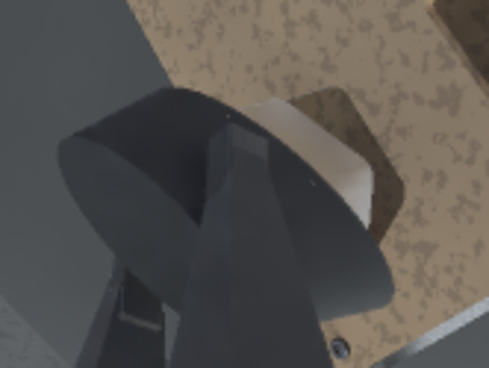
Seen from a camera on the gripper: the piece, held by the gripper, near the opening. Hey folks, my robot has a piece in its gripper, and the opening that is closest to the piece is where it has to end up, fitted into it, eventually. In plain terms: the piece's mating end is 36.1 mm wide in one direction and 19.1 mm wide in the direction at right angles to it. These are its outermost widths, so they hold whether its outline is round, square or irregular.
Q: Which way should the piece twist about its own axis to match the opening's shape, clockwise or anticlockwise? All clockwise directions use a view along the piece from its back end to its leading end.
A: clockwise

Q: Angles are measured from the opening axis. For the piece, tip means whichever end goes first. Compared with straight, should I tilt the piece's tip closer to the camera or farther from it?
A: Closer to the camera.

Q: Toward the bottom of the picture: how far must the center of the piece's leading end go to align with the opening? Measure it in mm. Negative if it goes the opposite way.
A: 0

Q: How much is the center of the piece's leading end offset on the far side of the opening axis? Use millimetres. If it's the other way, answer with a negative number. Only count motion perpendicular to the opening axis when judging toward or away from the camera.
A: 1

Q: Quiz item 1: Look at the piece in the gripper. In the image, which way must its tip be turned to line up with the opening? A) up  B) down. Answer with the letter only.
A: B

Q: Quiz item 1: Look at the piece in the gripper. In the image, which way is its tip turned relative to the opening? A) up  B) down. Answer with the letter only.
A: A

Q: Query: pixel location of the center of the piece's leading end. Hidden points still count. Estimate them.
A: [307, 171]

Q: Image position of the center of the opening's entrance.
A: [341, 163]

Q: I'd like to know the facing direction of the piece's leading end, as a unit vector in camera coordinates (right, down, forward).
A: [0.63, -0.11, 0.77]

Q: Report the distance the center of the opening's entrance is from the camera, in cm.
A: 16.4 cm

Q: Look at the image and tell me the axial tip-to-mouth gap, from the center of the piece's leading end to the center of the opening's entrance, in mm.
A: 9 mm

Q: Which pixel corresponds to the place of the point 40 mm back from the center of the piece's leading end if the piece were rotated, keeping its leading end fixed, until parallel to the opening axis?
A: [139, 221]

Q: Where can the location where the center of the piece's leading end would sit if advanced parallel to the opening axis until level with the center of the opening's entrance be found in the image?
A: [337, 162]
